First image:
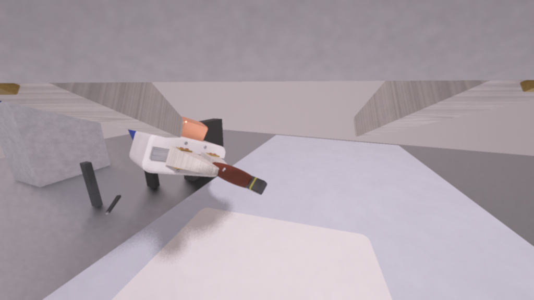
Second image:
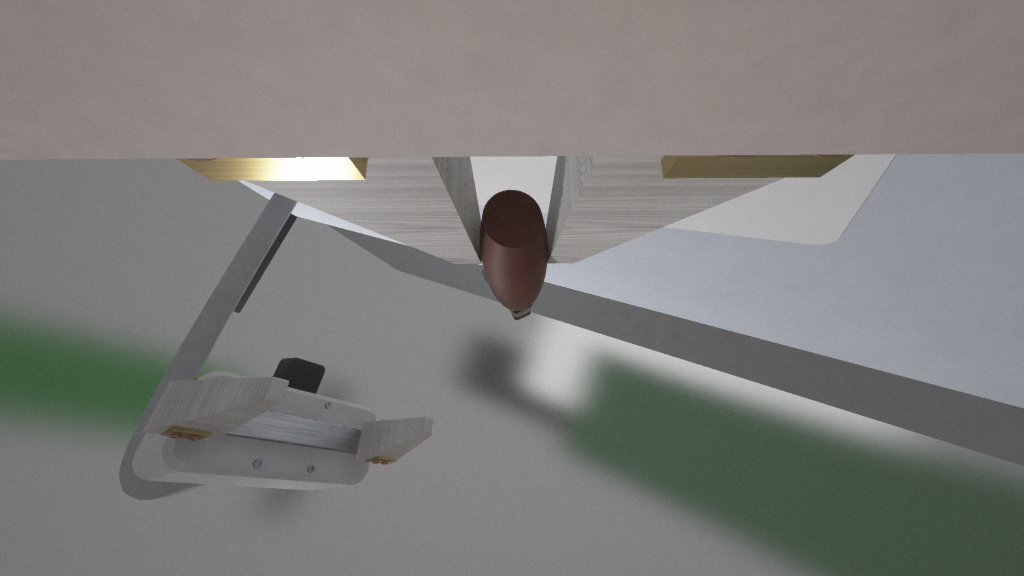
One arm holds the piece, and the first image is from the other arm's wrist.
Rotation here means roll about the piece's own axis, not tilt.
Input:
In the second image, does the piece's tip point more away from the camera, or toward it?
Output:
Away

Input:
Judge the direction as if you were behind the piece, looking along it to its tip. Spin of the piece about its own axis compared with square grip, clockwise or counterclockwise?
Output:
Counterclockwise
